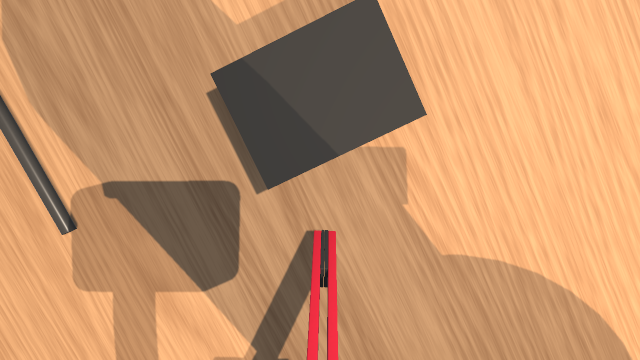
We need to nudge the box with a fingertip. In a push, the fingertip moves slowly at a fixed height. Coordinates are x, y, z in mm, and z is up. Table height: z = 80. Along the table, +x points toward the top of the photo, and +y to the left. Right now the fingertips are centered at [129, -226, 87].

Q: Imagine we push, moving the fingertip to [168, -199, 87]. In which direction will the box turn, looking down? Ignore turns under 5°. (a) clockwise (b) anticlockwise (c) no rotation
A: a

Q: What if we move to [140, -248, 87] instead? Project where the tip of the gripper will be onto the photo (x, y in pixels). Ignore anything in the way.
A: [375, 214]
